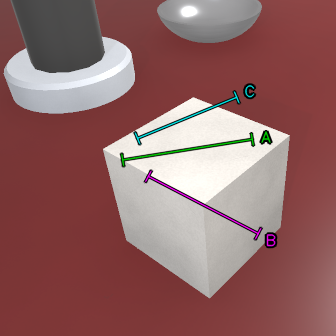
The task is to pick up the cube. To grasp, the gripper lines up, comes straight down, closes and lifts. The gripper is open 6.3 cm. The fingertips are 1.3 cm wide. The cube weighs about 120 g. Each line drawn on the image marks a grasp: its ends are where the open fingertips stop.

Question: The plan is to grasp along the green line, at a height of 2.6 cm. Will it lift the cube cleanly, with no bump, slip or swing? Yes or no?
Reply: No
